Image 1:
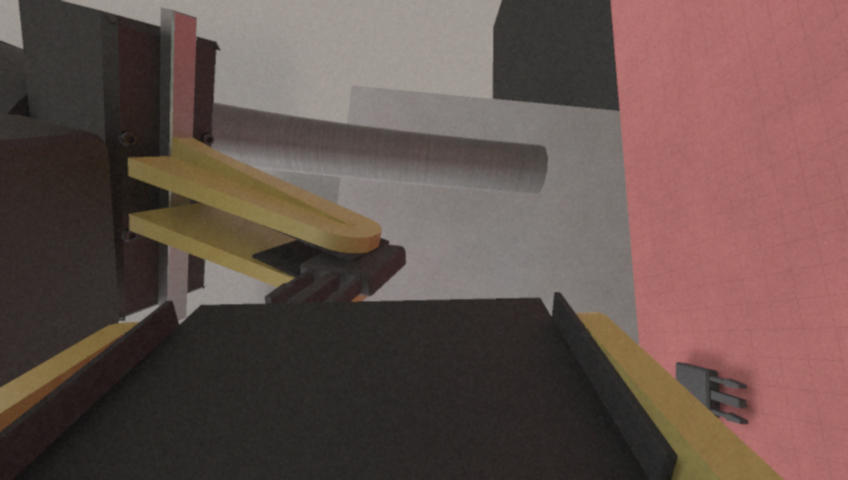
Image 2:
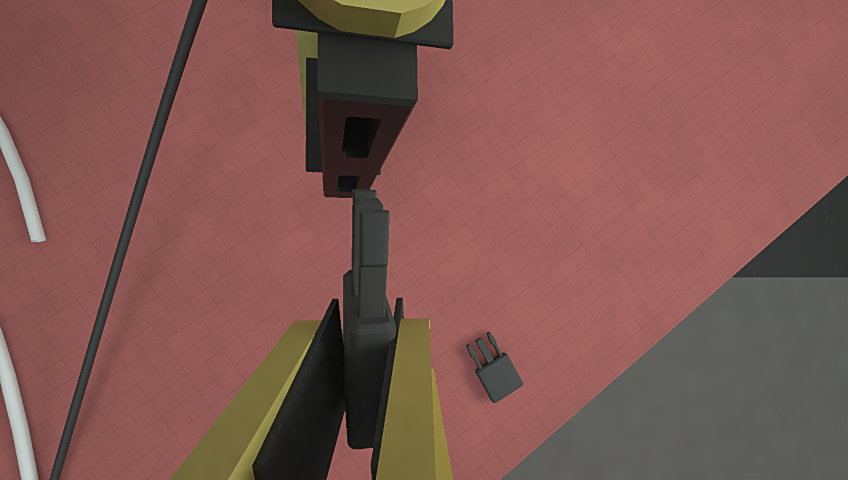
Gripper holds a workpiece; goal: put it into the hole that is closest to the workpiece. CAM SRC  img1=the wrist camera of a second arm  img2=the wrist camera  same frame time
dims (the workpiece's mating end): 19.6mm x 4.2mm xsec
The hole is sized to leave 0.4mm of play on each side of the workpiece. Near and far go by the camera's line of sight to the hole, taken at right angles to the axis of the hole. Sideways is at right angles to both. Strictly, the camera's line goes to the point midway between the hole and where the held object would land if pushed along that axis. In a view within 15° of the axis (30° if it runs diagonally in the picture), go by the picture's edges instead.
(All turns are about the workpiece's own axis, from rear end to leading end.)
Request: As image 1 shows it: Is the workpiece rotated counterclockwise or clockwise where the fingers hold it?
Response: counterclockwise
